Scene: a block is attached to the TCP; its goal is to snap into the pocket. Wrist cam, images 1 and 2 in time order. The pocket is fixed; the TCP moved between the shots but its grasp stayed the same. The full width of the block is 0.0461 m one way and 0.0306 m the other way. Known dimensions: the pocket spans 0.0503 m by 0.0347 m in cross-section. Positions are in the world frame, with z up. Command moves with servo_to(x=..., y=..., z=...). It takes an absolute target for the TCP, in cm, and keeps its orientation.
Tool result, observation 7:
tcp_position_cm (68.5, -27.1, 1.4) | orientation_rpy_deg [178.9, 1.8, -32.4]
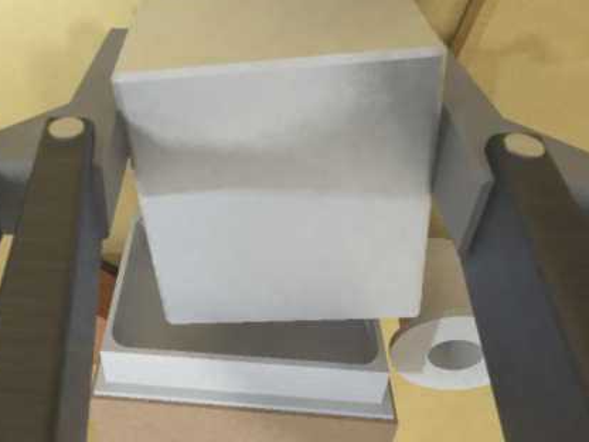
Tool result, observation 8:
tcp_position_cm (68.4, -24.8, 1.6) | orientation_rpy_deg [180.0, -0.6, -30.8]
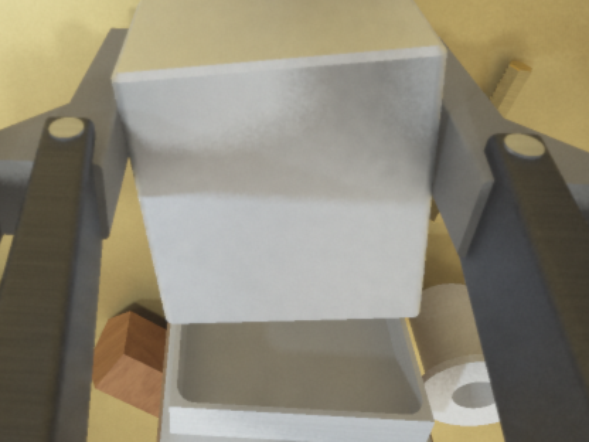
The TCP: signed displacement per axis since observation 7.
(-0.1, 2.3, 0.2)
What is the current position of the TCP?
(68.4, -24.8, 1.6)
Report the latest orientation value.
[180.0, -0.6, -30.8]
